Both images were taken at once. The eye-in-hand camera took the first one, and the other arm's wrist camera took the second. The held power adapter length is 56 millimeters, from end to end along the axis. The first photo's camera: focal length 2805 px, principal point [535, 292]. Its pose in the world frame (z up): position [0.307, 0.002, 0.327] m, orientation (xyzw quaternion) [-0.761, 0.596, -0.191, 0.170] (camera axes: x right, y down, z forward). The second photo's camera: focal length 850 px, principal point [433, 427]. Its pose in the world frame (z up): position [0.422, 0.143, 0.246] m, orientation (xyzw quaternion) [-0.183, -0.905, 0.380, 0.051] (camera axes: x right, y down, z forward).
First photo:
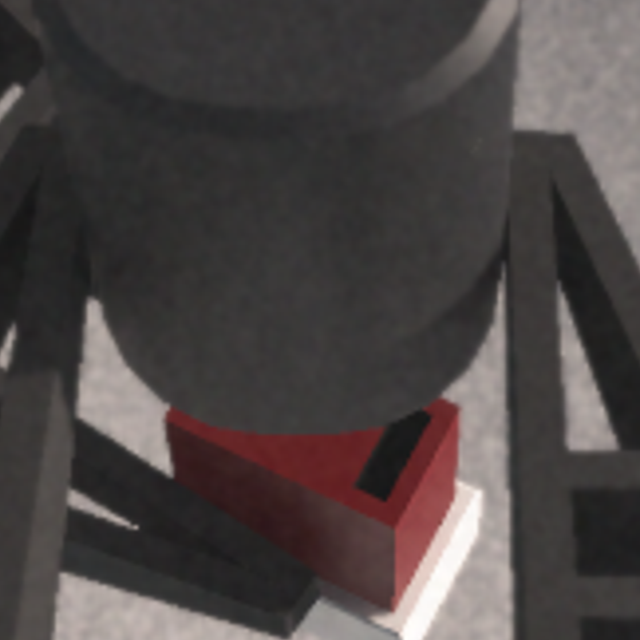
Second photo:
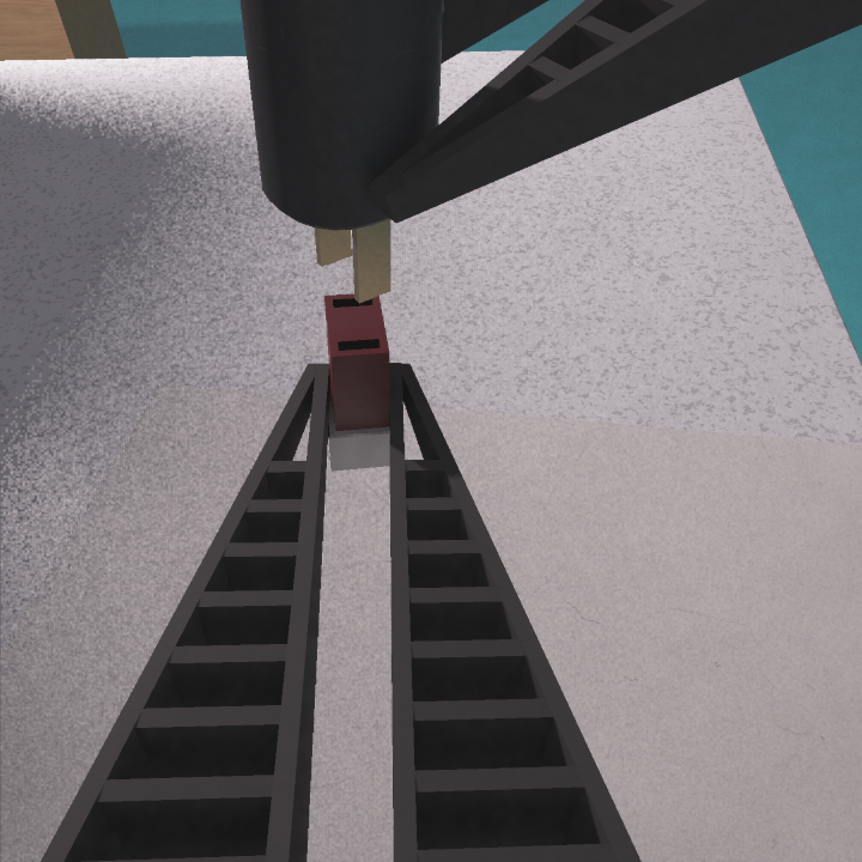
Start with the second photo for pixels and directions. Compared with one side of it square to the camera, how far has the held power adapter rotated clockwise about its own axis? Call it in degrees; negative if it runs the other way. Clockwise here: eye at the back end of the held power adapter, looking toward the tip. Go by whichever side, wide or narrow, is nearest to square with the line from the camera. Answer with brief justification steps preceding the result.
Across its tip, its midline runs from [337, 284] to [368, 272]
Square to the camera, that would run from [335, 278] to [371, 278]
So it's rolled about 30° counterclockwise
Final answer: -30

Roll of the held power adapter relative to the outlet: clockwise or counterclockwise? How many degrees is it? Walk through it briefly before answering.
Across its tip, its midline runs from [337, 284] to [368, 272]
Matched to the outlet, that would run from [335, 279] to [371, 277]
So it's rolled about 26° counterclockwise
Final answer: Counterclockwise, 26°

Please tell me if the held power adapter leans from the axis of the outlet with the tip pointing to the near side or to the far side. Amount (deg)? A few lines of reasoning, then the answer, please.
Tip at [353, 278]
30 mm back along its center line: [346, 111]
If it were straight, that would be at [346, 110]
The difference has a component of 0.6 px to the near side
At about 2.91 px/mm, that's 0.6 / 2.91 = 0.2 mm
Its back end leans asin(0.2 / 30) = 0° that way
Final answer: 0°

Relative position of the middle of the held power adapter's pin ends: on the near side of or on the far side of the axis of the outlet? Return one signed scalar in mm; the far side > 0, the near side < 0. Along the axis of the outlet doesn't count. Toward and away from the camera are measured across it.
0.0
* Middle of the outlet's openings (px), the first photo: [312, 412]
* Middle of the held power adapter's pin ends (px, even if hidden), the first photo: [310, 355]
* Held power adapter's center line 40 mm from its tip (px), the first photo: [289, 55]
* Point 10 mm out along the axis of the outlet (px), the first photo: [309, 355]
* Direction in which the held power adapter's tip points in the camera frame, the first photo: [-0.04, 0.43, 0.90]
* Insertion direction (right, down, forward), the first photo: [-0.05, 0.42, 0.90]
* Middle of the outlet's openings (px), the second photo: [355, 323]
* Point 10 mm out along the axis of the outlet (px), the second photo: [353, 277]
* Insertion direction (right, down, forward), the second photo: [-0.03, 0.71, 0.70]
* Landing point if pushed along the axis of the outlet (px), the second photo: [355, 323]
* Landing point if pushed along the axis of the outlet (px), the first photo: [313, 411]
